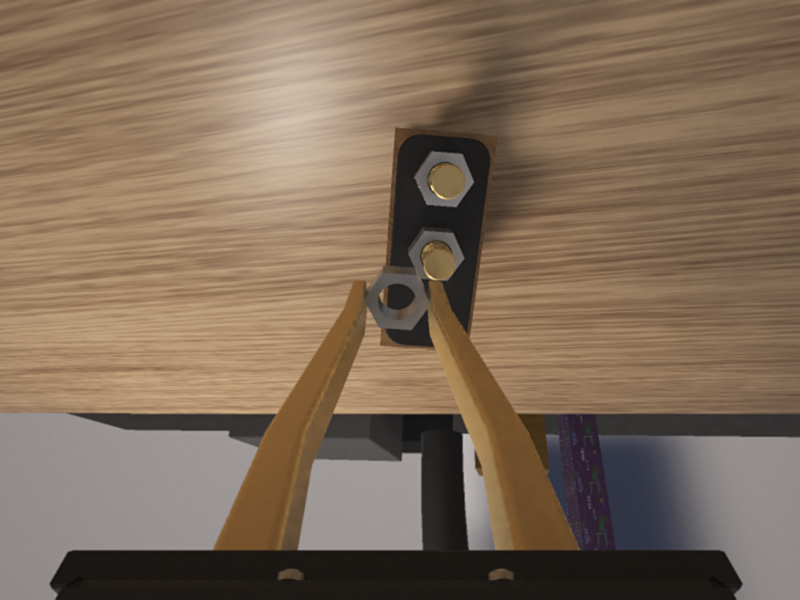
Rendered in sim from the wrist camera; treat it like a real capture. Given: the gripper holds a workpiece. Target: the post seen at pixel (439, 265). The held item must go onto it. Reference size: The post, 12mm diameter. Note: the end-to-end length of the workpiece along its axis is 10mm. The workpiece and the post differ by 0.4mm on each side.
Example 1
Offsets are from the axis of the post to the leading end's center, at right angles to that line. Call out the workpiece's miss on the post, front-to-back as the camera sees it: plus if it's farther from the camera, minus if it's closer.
+5.6 mm
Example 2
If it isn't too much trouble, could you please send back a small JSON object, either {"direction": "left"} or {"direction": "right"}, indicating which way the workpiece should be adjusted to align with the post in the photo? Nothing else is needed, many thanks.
{"direction": "right"}
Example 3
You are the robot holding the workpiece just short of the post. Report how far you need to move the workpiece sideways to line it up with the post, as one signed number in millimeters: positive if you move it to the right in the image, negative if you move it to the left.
+16.5 mm
